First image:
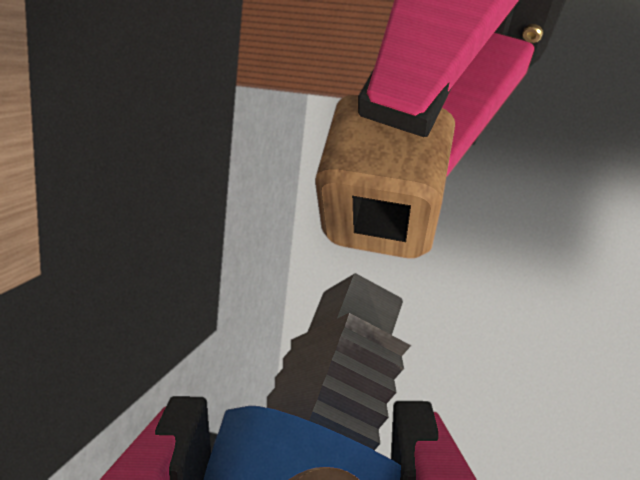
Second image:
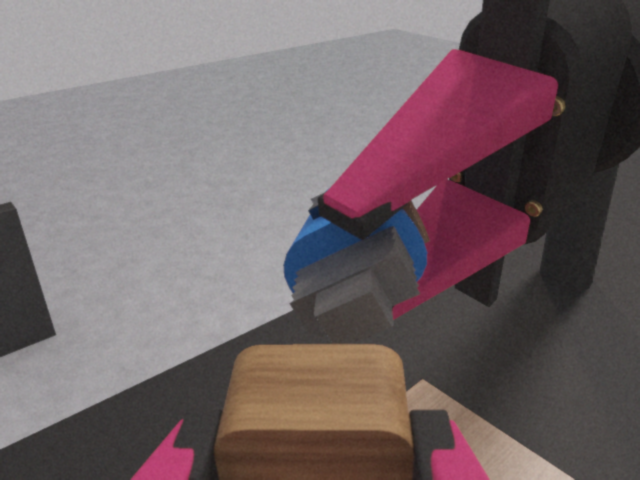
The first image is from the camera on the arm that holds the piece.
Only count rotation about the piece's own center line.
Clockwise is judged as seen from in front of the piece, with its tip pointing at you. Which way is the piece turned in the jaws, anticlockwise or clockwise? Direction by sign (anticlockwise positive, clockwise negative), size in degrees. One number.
+25

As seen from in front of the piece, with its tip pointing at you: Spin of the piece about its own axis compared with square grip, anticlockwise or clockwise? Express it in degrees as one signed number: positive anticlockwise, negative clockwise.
+25

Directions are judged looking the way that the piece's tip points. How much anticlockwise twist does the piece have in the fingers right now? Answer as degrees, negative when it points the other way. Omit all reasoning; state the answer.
-25
